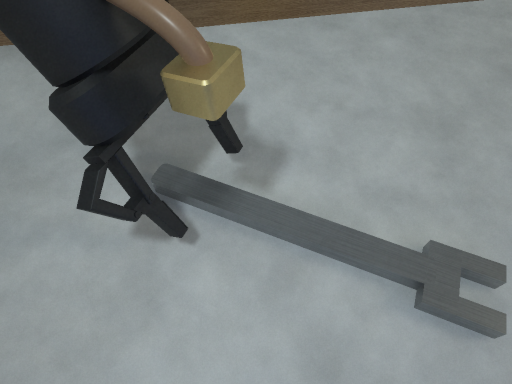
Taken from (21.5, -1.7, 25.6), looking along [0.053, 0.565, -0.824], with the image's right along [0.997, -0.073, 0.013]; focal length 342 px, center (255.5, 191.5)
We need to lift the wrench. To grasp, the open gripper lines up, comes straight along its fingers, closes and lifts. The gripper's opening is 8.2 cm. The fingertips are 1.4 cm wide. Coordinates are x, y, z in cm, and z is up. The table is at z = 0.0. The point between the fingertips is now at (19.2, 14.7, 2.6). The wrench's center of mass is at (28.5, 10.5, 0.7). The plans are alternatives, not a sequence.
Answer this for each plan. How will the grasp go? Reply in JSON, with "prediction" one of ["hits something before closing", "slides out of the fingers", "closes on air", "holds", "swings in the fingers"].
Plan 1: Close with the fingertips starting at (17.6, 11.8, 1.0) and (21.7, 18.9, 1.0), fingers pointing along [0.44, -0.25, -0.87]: {"prediction": "swings in the fingers"}
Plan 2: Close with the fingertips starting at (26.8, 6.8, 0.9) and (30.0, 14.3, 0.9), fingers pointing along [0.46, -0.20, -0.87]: {"prediction": "holds"}
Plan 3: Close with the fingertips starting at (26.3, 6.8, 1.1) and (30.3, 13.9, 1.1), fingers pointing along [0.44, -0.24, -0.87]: {"prediction": "holds"}
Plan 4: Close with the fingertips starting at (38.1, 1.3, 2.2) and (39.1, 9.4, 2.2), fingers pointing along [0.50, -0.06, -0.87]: {"prediction": "closes on air"}
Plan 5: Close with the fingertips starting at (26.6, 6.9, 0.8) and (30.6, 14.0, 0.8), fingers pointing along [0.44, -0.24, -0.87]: {"prediction": "holds"}
